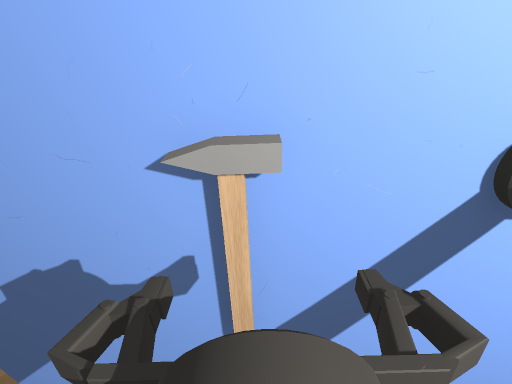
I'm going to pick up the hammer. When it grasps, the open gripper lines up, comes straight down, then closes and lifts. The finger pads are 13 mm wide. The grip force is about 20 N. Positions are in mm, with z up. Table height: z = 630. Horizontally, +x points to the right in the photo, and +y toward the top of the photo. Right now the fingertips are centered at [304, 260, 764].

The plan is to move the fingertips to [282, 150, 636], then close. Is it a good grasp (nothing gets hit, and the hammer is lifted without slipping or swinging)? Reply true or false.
false

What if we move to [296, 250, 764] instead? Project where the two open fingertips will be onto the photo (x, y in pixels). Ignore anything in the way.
[160, 299] and [339, 293]

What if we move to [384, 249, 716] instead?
[309, 244] and [447, 239]
